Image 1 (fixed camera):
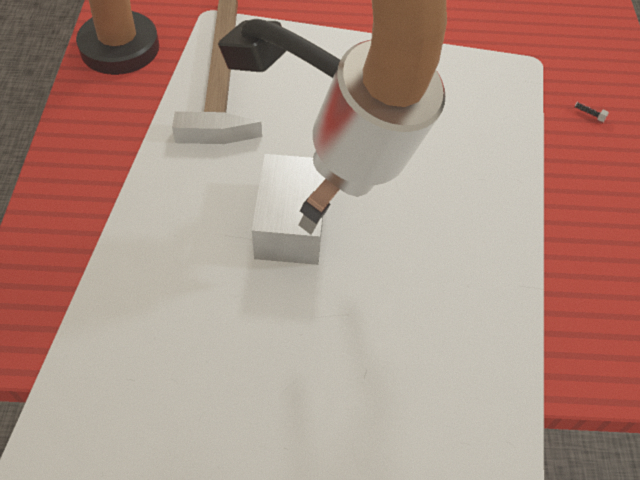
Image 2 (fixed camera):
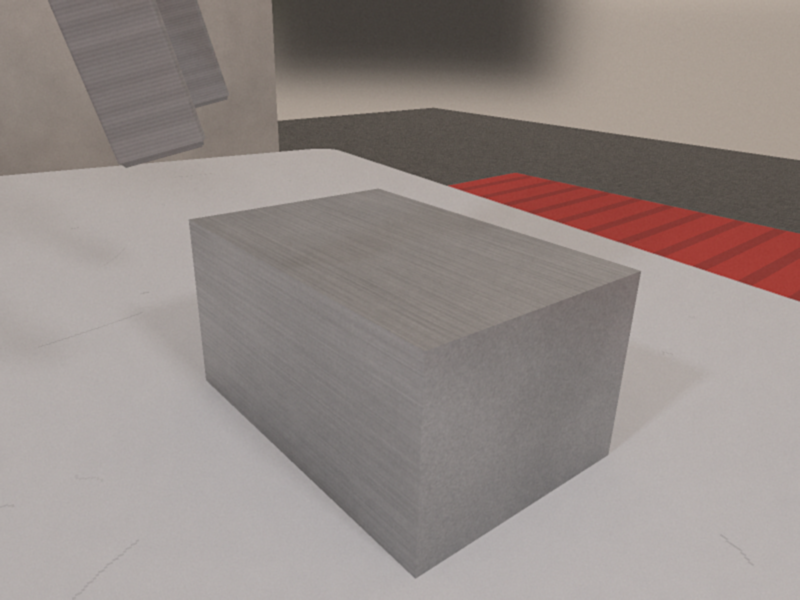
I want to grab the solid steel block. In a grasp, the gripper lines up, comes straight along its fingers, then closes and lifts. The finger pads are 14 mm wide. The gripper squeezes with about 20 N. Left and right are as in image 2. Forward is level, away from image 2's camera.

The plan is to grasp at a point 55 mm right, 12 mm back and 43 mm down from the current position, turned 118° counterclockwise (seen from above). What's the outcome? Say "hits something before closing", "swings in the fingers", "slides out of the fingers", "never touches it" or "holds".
swings in the fingers
